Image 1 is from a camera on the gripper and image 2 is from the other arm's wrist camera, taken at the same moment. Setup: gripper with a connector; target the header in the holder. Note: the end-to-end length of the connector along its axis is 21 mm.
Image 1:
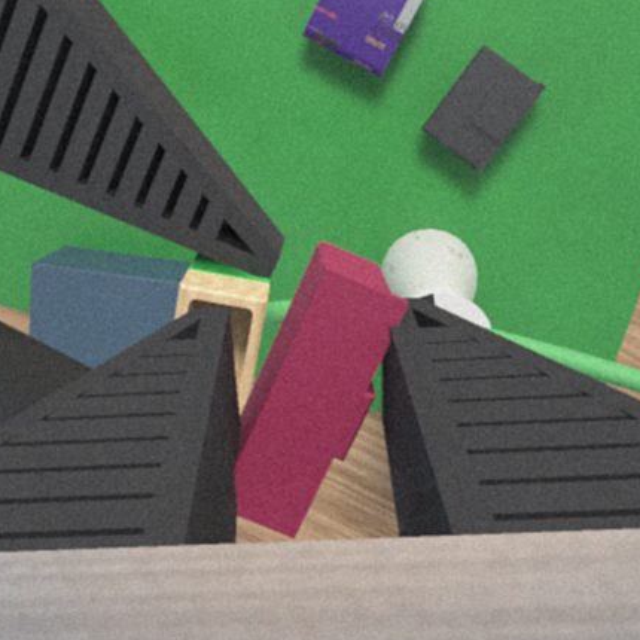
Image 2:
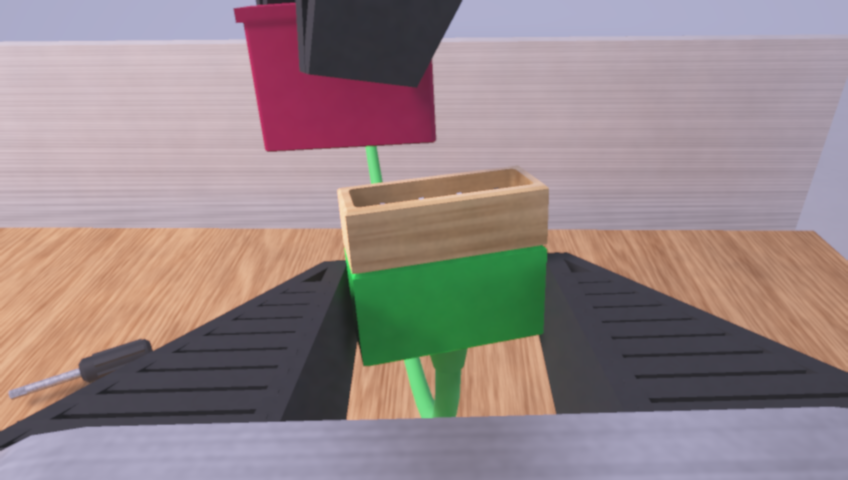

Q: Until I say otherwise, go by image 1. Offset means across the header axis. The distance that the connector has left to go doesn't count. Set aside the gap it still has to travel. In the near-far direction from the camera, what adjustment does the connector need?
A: Move it farther from the camera.
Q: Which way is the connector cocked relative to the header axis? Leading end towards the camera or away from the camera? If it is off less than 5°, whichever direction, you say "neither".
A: neither
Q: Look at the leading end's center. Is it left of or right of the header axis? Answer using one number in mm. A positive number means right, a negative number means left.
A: 12.3
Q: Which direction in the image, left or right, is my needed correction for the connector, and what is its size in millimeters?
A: Left, 12.3 mm
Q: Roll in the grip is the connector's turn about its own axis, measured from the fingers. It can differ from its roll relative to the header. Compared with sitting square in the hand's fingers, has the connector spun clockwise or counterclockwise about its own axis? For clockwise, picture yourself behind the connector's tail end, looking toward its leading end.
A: Clockwise
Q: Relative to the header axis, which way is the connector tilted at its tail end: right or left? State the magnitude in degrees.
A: 0°
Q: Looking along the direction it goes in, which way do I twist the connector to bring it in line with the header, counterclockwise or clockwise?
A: Twist it 13° counterclockwise.
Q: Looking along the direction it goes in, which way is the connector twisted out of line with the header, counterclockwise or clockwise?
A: It's twisted 13° clockwise out of line.
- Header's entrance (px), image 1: [205, 398]
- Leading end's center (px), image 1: [306, 348]
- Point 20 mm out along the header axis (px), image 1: [188, 461]
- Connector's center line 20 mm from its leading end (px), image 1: [309, 405]
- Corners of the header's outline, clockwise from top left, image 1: [189, 297], [254, 309], [221, 494], [159, 483]
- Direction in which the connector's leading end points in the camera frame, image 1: [0.04, -0.24, 0.97]
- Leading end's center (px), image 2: [353, 141]
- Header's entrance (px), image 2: [440, 186]
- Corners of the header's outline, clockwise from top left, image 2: [347, 189], [514, 168], [535, 184], [354, 208]
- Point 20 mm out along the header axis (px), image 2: [433, 48]
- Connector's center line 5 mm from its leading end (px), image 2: [349, 110]
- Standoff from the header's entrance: 5.5 mm
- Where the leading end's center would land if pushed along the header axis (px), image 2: [356, 173]
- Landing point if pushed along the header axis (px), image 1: [306, 335]
